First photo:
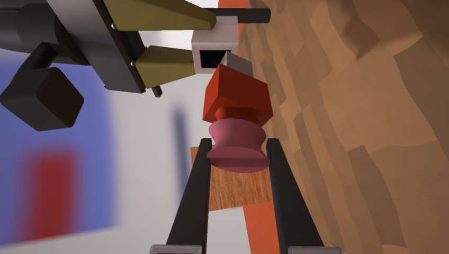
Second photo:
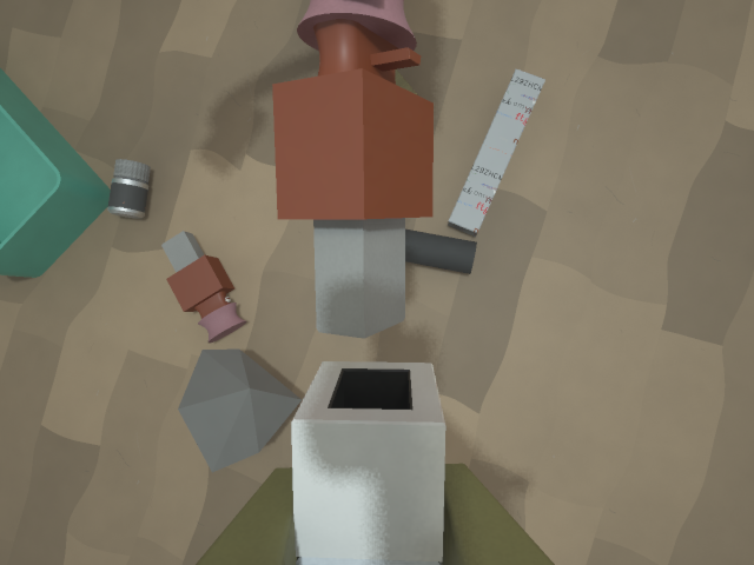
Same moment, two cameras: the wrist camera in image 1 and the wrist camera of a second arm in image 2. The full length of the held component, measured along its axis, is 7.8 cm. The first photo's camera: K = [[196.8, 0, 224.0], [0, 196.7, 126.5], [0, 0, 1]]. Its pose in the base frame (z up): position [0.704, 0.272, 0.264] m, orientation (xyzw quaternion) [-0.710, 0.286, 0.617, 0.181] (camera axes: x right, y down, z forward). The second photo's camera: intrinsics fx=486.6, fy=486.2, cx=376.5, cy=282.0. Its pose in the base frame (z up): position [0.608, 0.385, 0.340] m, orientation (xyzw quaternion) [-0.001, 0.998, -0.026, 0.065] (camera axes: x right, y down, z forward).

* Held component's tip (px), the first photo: (235, 63)
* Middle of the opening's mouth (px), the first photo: (215, 59)
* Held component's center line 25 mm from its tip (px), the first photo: (236, 86)
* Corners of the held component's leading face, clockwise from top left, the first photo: (227, 50), (250, 61), (242, 74), (219, 64)
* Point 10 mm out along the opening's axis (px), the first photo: (215, 67)
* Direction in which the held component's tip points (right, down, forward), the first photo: [0.01, -0.78, 0.62]
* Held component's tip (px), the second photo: (363, 326)
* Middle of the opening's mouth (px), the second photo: (373, 386)
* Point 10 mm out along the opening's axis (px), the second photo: (373, 339)
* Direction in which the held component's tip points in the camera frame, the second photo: [0.01, 0.99, 0.14]
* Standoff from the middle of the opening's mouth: 9.1 mm
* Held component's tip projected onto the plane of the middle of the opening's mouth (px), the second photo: (363, 364)
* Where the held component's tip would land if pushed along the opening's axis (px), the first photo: (234, 55)

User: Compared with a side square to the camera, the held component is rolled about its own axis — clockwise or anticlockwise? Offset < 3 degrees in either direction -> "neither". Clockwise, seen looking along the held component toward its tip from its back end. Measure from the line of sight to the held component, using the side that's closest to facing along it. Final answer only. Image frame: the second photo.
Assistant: Clockwise

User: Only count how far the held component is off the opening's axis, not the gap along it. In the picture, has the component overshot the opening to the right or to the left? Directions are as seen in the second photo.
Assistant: It has overshot to the left.

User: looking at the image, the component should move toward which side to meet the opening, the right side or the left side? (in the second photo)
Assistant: the right side

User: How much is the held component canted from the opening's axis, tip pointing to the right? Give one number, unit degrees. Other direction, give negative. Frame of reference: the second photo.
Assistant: 1

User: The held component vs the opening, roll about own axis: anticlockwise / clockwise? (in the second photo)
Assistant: Clockwise

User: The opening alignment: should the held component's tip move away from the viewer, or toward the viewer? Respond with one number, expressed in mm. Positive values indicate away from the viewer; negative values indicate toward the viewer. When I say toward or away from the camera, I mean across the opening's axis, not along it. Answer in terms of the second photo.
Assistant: -14.5

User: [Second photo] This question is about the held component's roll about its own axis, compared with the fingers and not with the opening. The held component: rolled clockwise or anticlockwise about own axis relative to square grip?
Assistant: Clockwise
